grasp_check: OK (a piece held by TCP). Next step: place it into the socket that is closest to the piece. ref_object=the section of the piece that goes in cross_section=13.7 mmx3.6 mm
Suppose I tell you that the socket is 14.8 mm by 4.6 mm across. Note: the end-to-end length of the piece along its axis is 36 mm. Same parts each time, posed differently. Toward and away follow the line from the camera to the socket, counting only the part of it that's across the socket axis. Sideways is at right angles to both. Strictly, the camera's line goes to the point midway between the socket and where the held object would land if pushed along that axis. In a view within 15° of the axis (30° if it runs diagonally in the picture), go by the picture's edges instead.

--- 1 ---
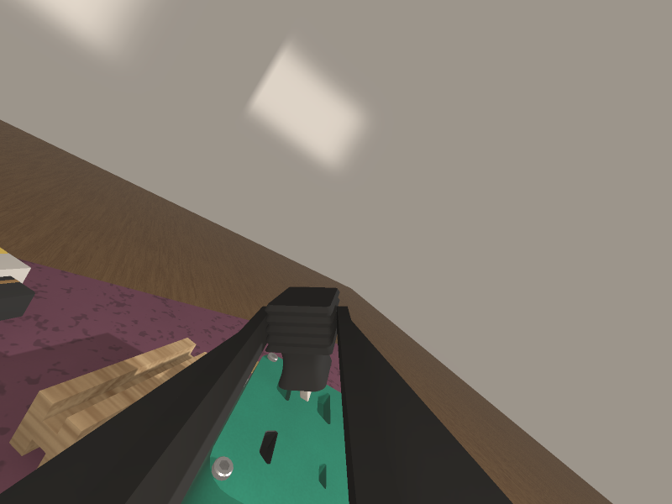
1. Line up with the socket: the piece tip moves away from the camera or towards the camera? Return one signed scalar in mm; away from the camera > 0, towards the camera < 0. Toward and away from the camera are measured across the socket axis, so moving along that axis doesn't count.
-1
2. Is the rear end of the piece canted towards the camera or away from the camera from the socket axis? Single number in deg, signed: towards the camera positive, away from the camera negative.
9.8
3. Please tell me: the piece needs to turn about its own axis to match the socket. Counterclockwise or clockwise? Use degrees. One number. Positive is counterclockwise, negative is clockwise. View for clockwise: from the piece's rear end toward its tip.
7.2
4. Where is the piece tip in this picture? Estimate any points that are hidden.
(307, 389)
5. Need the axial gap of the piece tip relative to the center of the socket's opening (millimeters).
25

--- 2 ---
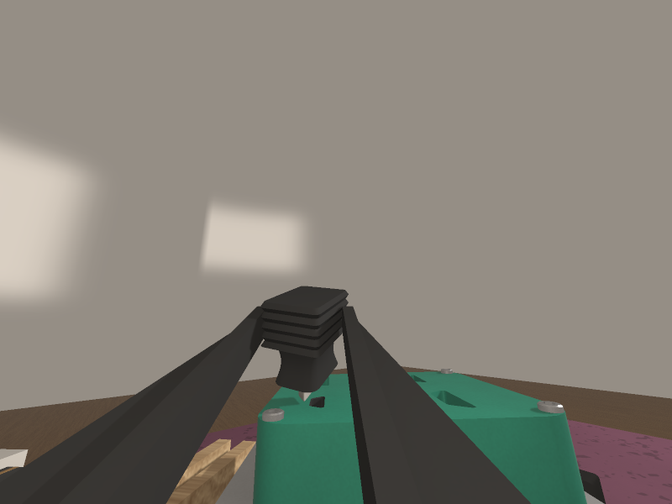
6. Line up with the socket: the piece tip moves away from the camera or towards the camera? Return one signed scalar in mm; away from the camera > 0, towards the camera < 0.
-4
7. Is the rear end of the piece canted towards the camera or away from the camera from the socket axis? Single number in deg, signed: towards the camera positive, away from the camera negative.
21.7
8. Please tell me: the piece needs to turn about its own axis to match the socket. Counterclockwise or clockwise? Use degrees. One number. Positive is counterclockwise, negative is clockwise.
23.2
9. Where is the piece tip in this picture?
(308, 389)
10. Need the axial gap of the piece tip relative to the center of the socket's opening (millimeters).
3

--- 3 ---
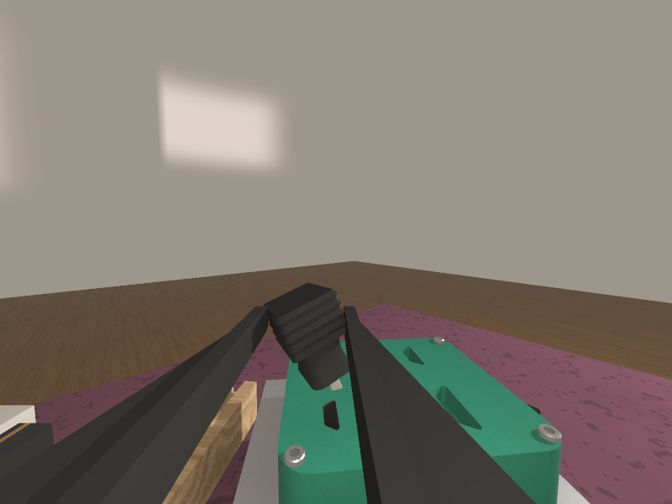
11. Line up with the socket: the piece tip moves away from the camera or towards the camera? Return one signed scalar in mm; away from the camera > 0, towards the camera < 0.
-4
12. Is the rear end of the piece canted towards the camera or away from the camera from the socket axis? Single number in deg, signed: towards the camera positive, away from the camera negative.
3.3
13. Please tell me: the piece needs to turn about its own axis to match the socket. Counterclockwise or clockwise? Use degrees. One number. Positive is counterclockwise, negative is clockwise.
-19.3
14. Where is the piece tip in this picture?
(331, 382)
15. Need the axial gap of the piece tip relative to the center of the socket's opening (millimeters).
10

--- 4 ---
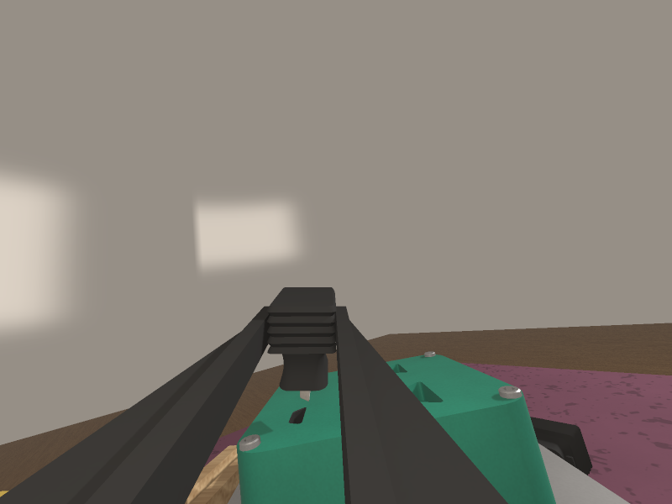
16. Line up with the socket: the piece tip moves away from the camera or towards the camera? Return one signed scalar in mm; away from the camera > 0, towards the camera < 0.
3
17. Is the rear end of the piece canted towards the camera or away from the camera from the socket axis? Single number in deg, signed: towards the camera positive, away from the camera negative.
19.0
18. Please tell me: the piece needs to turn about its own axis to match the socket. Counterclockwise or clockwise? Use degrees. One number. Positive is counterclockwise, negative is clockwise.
0.0
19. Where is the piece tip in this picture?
(305, 389)
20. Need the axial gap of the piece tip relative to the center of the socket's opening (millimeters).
9

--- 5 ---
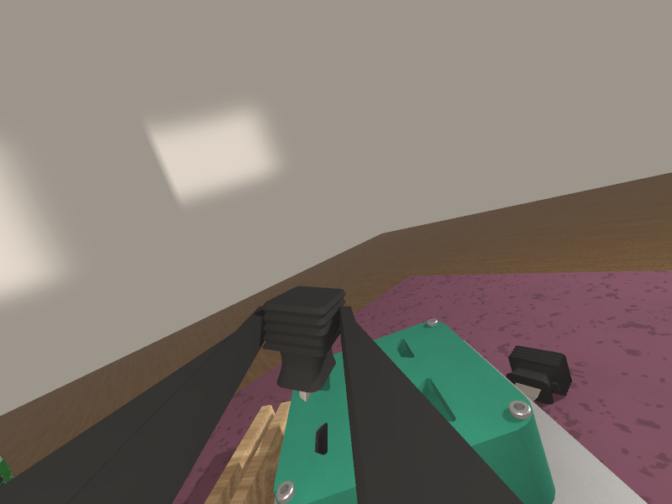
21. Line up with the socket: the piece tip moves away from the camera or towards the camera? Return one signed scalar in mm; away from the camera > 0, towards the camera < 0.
5
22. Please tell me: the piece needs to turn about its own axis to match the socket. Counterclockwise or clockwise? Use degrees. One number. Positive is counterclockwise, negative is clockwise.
17.3
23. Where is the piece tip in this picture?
(308, 389)
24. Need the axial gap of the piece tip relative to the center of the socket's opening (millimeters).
24

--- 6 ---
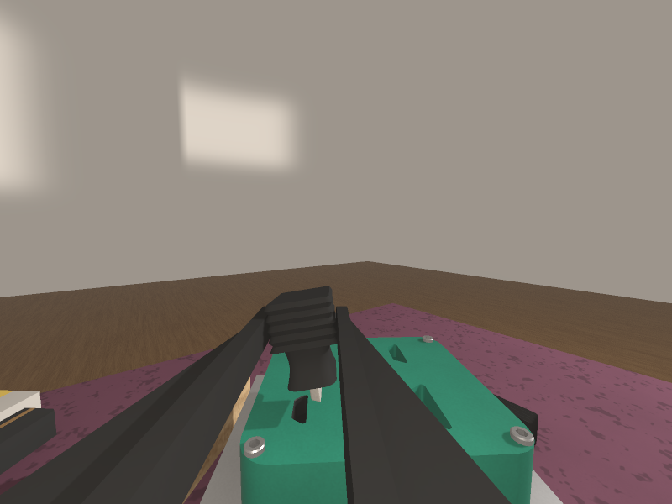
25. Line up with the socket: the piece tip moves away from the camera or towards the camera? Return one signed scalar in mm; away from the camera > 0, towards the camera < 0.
1
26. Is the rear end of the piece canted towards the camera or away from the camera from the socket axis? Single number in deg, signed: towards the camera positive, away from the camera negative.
-6.0
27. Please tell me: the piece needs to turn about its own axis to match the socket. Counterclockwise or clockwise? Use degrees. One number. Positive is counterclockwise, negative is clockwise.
1.8
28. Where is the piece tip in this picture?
(316, 392)
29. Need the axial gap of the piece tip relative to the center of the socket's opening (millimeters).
6
